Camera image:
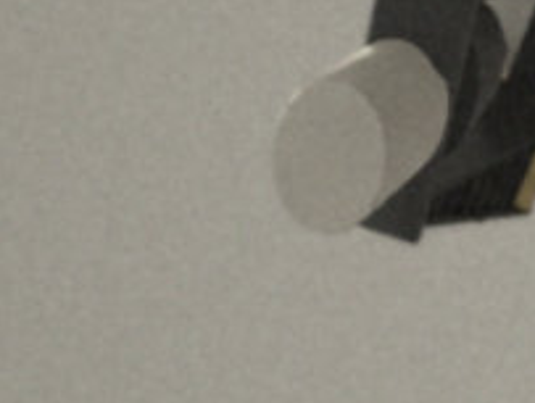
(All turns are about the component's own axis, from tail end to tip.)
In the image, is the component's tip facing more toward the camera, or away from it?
toward

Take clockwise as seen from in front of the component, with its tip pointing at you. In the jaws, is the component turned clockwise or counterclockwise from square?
counterclockwise
